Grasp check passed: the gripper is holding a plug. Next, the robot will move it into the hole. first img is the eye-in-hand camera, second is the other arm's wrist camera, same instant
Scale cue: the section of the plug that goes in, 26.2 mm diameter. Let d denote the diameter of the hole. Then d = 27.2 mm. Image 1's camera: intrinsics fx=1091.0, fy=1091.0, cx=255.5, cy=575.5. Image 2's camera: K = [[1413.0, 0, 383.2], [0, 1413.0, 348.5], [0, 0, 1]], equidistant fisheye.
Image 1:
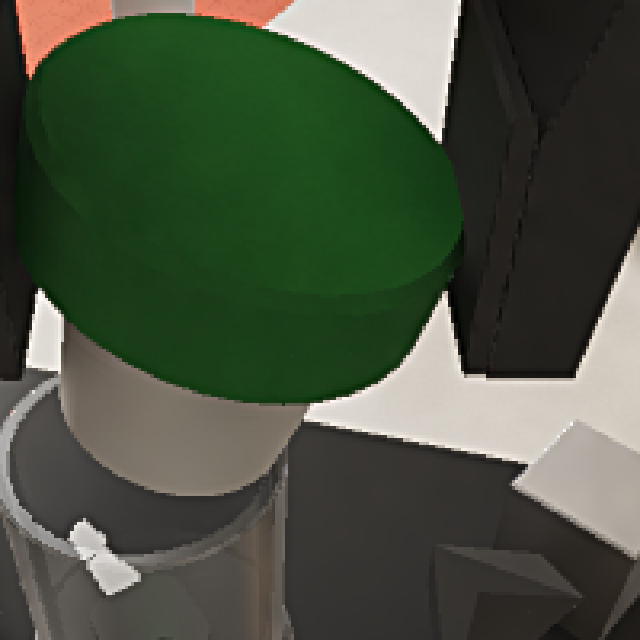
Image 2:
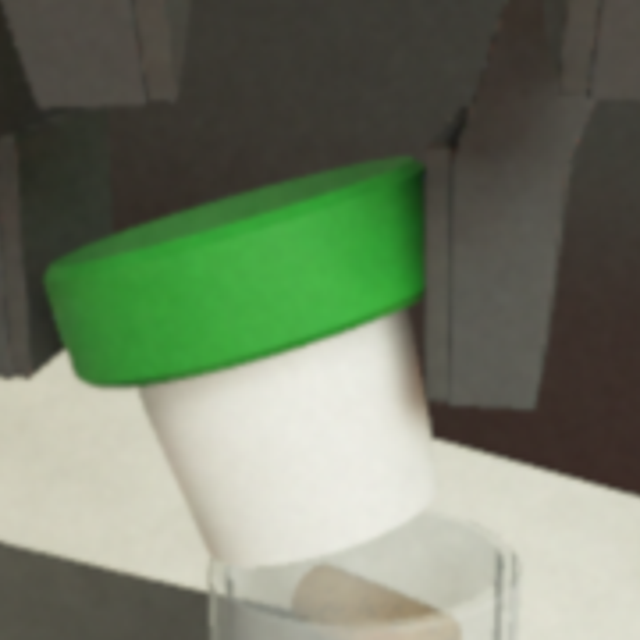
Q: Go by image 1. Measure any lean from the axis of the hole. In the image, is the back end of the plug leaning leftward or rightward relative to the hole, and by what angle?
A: Rightward, 16°
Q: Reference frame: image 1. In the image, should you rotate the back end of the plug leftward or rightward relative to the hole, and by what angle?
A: Leftward, 16°
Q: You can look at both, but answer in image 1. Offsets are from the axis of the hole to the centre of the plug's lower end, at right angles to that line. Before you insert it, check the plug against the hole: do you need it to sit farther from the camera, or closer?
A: Closer
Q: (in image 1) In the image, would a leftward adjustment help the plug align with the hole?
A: Yes
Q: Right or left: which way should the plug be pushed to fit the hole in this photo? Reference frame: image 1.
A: It should be pushed to the left.
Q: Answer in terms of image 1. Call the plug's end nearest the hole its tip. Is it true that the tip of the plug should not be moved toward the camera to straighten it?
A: No
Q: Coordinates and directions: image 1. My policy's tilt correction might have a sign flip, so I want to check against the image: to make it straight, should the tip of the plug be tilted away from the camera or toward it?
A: The tip should be tilted toward the camera.
